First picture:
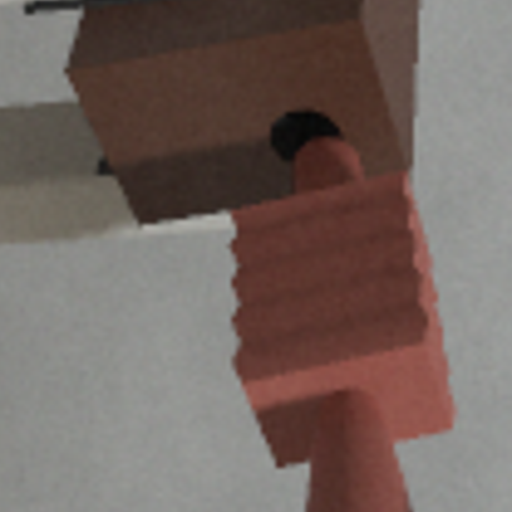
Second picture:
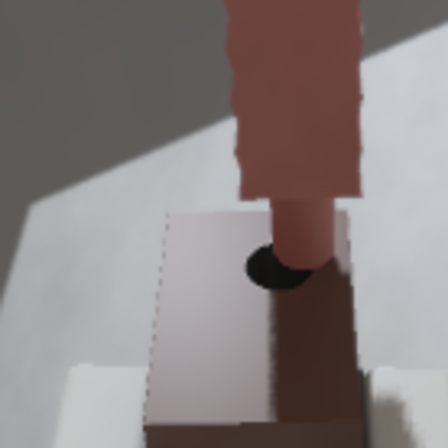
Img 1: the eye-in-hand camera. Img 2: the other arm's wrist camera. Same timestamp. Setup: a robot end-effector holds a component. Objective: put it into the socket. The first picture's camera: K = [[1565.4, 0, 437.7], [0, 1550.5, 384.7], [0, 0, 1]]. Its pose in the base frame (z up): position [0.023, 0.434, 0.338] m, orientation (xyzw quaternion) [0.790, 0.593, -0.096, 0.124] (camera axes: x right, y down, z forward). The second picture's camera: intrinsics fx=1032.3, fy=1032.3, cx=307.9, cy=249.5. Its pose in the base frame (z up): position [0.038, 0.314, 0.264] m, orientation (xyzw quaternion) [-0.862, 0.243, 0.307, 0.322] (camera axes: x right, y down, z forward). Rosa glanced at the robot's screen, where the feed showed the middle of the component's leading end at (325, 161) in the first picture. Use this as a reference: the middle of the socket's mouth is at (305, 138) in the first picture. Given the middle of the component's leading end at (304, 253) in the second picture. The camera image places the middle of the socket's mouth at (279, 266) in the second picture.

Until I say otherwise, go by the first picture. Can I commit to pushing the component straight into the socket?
No. Tilt the component's back end 7 deg to the left and 4 deg away from the viewer, pivoting on its leading end. Move the component 2.1 mm to the left and 1.9 mm toward the viewer. Then push it straight in.
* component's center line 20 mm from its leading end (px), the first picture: (339, 301)
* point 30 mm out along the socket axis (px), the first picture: (276, 375)
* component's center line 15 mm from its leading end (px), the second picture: (299, 118)
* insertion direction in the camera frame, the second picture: [0.00, 0.72, 0.69]
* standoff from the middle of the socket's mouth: 0.5 mm
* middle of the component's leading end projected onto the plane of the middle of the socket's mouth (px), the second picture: (304, 257)
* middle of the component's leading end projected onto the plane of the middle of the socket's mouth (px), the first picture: (326, 157)
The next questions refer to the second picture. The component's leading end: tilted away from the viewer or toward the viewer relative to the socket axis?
toward
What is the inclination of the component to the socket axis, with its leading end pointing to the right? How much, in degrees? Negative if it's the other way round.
+1
